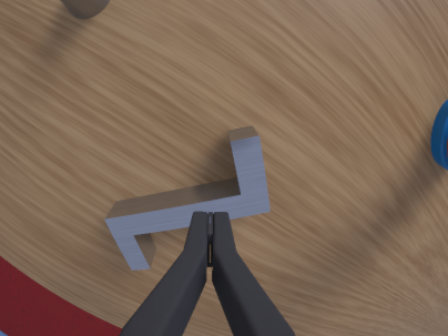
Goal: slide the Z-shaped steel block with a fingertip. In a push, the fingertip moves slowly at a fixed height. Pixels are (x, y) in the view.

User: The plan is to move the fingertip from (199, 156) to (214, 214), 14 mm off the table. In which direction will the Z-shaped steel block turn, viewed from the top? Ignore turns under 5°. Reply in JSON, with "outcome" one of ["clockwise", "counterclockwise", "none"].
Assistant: {"outcome": "clockwise"}

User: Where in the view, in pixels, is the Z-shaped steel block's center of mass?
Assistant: (184, 206)
